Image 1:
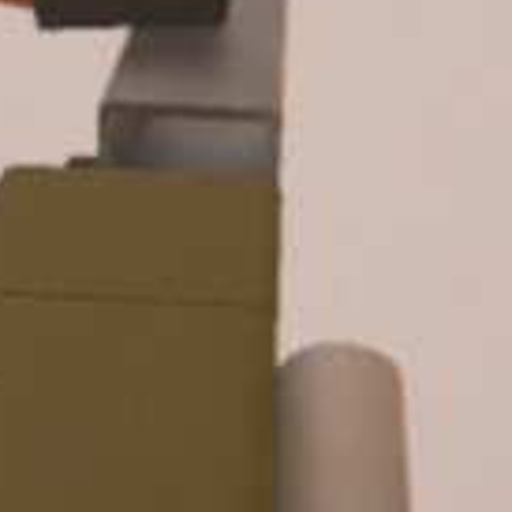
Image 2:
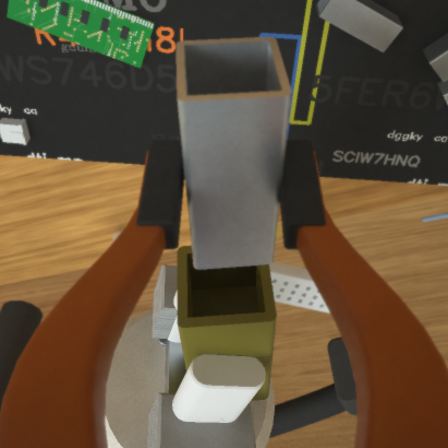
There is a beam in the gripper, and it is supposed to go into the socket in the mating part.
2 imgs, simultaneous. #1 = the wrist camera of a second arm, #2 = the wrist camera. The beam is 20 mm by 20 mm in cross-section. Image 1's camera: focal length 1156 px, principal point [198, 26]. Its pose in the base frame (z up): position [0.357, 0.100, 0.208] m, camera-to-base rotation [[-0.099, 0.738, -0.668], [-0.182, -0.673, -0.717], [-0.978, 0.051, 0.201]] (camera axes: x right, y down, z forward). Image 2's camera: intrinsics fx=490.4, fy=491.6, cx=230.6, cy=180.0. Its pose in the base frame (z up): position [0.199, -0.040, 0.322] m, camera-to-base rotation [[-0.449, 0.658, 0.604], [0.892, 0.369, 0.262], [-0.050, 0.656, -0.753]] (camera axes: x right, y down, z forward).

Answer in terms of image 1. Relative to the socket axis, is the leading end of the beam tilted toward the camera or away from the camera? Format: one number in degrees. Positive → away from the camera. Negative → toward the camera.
1
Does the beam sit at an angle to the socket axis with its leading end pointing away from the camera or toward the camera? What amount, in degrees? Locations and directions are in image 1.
away, 1 degree
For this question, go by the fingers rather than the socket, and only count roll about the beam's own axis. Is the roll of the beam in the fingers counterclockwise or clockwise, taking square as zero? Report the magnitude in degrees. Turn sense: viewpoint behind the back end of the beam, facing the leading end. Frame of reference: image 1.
counterclockwise, 5 degrees
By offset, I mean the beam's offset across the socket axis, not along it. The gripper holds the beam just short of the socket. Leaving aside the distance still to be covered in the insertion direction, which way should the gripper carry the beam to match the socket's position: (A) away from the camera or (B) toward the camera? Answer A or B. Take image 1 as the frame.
A
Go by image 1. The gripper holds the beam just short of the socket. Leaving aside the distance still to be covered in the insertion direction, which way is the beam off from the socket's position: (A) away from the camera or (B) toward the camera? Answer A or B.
B
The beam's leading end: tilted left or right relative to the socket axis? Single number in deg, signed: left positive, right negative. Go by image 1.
0
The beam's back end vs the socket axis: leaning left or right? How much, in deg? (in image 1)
0 degrees
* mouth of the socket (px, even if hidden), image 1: [141, 293]
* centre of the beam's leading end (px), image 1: [187, 188]
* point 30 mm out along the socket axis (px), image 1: [175, 155]
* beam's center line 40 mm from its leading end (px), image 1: [215, 51]
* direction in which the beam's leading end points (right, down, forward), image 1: [-0.09, 0.35, -0.93]
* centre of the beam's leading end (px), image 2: [230, 234]
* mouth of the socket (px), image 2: [224, 281]
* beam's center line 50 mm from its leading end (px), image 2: [230, 69]
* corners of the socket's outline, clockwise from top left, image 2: [186, 253], [257, 248], [265, 312], [187, 317]
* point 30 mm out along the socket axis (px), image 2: [220, 211]
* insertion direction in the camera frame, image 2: [0.02, 0.70, 0.72]
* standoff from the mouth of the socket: 17.4 mm
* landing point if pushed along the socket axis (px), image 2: [231, 272]
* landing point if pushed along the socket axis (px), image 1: [169, 274]
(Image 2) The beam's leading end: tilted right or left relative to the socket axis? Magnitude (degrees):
left, 1 degree
